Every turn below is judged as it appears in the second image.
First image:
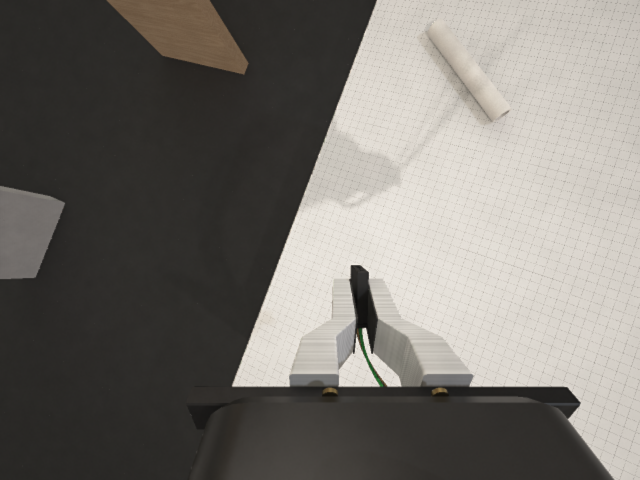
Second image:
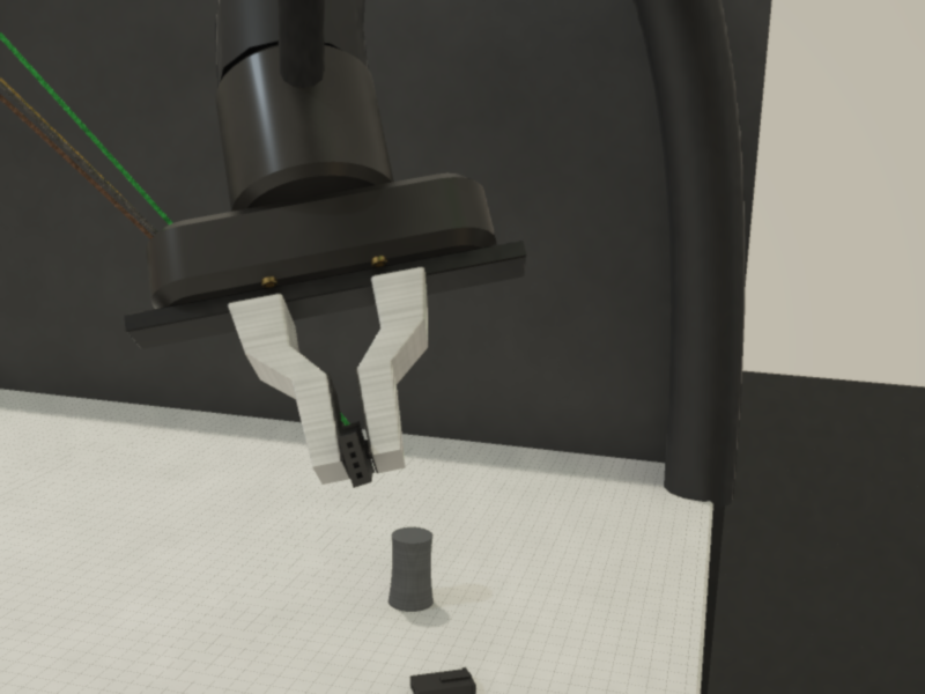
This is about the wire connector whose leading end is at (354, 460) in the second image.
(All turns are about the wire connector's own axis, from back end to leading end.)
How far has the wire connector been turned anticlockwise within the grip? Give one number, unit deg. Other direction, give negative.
6
